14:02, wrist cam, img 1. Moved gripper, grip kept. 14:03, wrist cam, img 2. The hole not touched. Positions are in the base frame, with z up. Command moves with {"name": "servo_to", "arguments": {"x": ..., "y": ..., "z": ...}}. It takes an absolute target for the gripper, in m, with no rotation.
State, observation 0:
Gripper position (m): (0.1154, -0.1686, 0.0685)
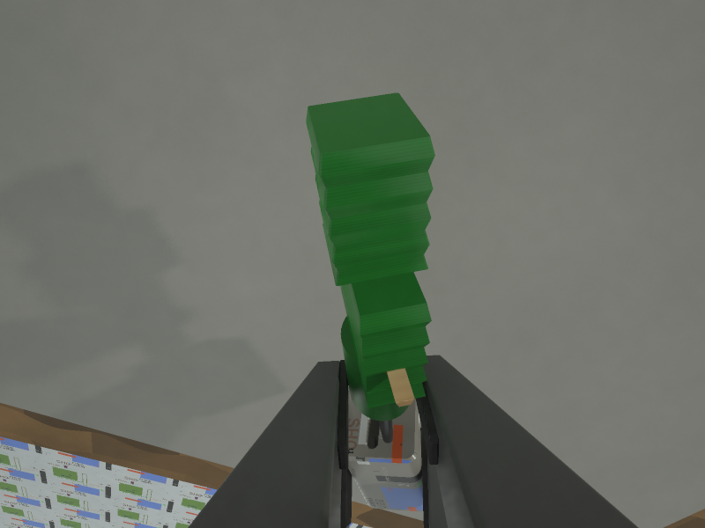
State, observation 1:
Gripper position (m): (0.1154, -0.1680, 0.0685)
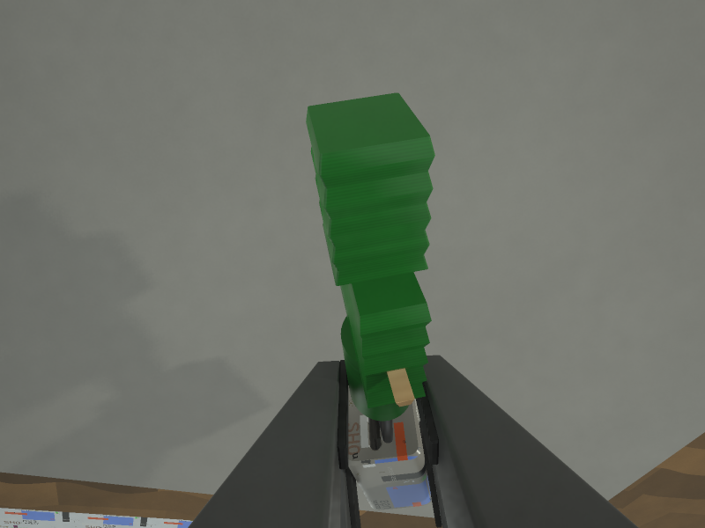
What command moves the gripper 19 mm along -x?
{"name": "servo_to", "arguments": {"x": 0.0964, "y": -0.1680, "z": 0.0685}}
